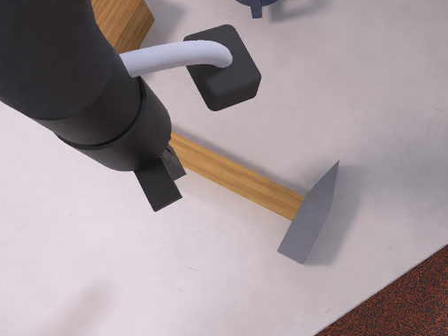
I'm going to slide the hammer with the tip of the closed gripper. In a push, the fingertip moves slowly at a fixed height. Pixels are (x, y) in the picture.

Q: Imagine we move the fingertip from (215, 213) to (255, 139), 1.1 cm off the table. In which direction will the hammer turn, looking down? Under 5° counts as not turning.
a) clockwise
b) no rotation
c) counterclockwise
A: a
